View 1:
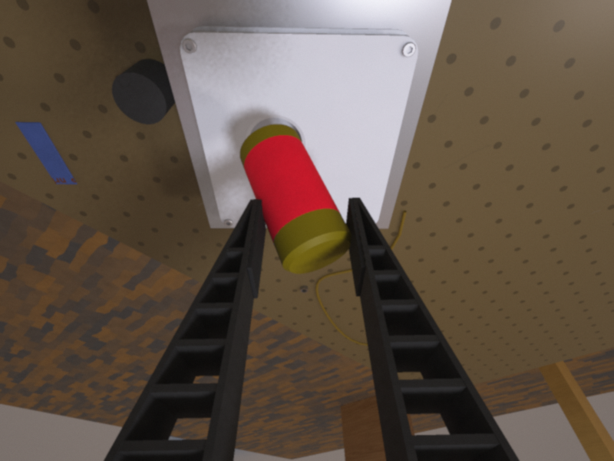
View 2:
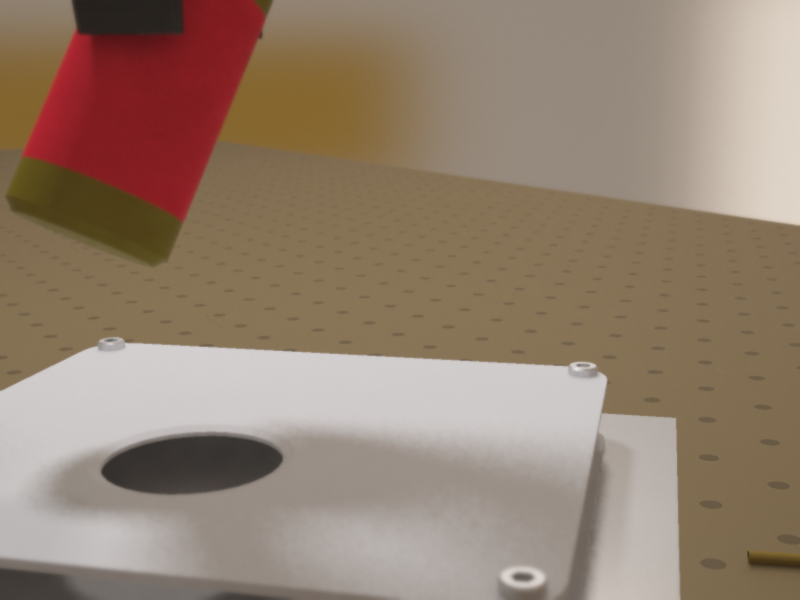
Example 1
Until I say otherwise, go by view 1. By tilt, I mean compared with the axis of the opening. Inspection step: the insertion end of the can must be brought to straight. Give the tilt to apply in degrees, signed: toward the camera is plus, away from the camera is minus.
-13°

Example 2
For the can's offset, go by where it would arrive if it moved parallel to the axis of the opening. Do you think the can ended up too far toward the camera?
Yes

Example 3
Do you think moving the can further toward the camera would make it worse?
Yes

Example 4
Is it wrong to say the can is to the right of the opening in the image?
Yes

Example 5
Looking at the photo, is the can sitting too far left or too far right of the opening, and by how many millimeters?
Too far left, 3 mm

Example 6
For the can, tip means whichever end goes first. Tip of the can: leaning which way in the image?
Left
